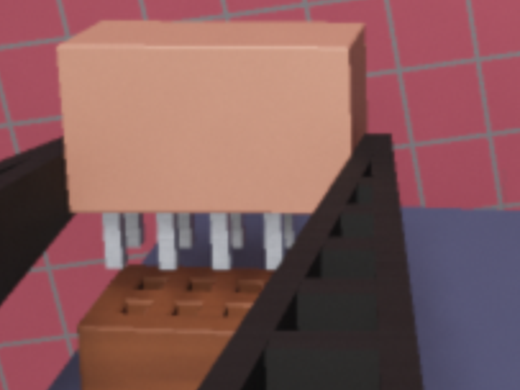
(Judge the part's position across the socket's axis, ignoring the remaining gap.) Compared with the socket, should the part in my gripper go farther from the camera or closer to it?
It should go farther from the camera.
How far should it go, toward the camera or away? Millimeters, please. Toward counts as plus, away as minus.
-5 mm
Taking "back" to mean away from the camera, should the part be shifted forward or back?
back
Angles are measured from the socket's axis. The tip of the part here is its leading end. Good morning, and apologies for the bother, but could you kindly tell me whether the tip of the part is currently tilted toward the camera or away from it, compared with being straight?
Toward
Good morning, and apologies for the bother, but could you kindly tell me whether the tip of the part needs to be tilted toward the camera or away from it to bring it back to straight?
Away
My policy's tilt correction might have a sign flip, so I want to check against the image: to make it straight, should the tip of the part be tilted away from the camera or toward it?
The tip should be tilted away from the camera.
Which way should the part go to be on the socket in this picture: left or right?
right
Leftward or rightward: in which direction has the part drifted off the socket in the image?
Leftward
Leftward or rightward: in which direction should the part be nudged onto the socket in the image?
Rightward
